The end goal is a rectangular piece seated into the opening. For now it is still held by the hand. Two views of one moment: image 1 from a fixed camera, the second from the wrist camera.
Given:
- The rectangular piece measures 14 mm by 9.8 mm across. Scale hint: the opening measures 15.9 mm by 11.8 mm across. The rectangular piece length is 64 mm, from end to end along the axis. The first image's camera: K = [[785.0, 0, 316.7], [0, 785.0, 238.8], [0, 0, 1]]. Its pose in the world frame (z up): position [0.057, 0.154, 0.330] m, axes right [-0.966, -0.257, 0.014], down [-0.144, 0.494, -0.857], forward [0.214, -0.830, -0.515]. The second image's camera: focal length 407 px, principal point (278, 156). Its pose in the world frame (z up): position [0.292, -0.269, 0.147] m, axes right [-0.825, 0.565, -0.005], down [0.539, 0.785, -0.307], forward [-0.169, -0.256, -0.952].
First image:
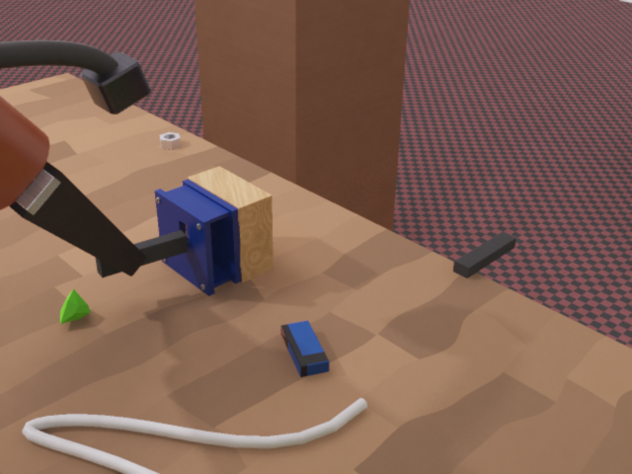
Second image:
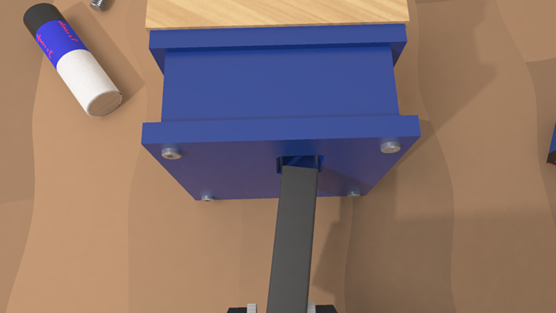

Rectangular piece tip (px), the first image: (184, 241)
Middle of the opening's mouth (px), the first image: (184, 233)
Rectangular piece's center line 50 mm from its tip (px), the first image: (118, 260)
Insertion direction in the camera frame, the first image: [0.74, -0.34, 0.58]
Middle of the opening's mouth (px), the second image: (300, 165)
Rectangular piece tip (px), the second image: (299, 174)
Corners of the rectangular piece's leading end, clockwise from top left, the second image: (282, 165), (319, 169), (314, 182), (282, 179)
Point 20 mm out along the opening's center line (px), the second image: (303, 240)
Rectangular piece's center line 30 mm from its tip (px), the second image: (288, 285)
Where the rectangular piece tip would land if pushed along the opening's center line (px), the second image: (299, 171)
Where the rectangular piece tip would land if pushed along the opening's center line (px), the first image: (185, 240)
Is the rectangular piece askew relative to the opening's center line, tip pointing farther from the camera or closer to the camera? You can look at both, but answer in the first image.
Closer
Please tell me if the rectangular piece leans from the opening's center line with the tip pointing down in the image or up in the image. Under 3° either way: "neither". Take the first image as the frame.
Down
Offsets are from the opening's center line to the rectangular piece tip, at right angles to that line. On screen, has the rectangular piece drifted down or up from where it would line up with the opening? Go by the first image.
Down
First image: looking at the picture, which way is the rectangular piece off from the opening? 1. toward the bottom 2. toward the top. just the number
1
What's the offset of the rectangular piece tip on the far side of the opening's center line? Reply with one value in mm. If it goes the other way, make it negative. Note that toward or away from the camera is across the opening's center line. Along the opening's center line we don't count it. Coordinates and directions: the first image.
3.4
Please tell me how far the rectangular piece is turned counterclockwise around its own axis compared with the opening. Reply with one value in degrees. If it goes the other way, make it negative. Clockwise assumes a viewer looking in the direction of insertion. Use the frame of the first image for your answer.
0
